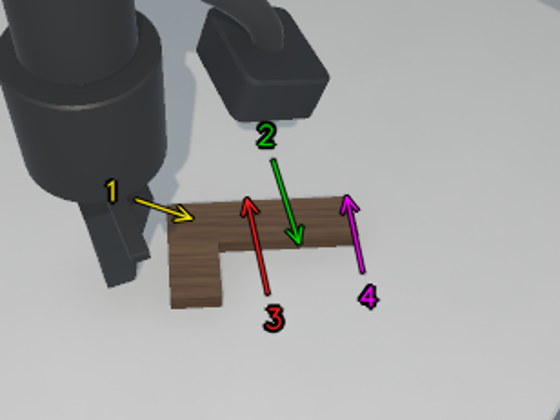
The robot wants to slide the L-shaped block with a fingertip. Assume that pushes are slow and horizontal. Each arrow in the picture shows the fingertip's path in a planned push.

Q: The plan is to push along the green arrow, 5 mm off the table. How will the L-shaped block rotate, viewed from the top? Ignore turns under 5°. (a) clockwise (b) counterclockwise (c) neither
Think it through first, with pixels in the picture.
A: The push goes from (273, 160) to (298, 242).
In the picture, it goes mostly down.
The center of mass is at (244, 237).
The push's line passes right of the center of mass.
Pushing down, right of the center of mass, turns it clockwise.
Answer: a
